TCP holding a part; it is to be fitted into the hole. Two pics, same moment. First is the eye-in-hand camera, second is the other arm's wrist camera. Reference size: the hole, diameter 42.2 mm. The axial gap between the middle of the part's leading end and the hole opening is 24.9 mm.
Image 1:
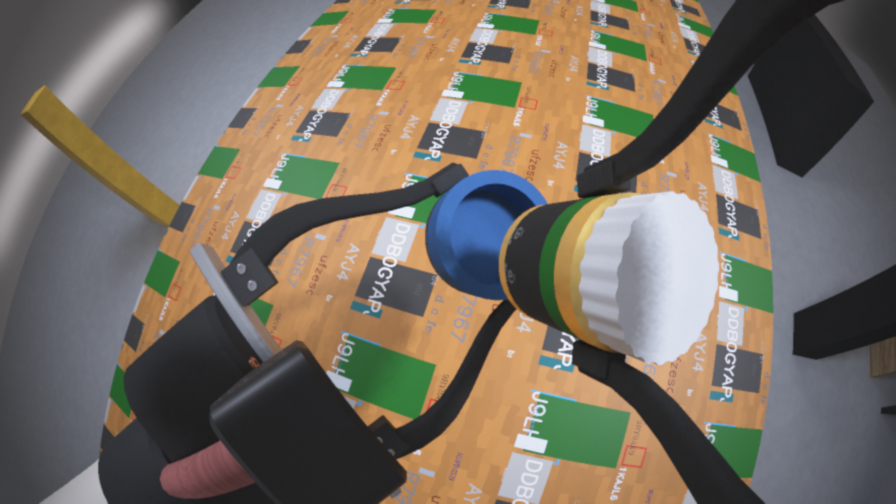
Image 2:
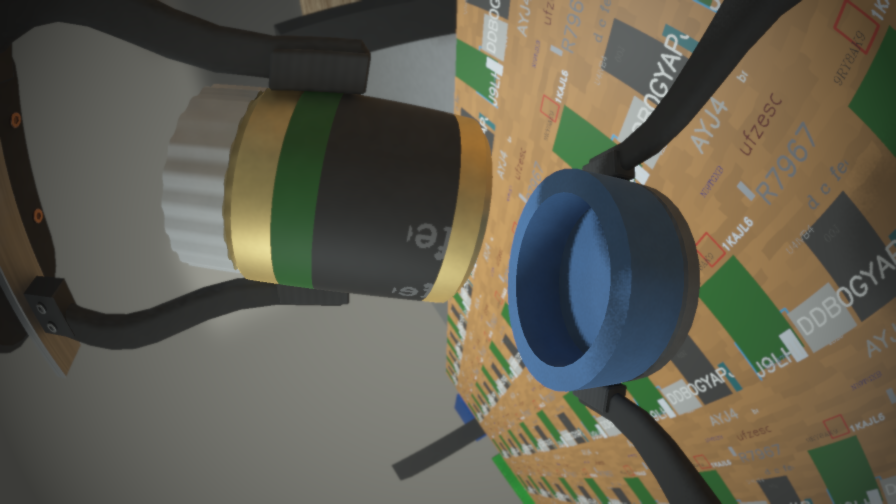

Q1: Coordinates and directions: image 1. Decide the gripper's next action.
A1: Swing the part's rear end 4° up in the image, pivoting on its leading end. Shift the part 12.2 mm up in the image and 6.8 mm closer to the camera. Then slide it straight in.
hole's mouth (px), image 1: [500, 234]
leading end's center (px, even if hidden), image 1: [549, 262]
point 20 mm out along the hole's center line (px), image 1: [522, 230]
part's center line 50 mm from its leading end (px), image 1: [657, 277]
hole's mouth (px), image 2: [553, 279]
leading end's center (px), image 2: [458, 211]
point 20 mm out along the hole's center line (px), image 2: [476, 276]
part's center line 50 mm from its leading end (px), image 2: [230, 177]
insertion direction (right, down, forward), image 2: [0.96, 0.06, 0.26]
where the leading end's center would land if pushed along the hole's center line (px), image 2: [555, 222]
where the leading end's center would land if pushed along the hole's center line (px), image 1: [518, 262]
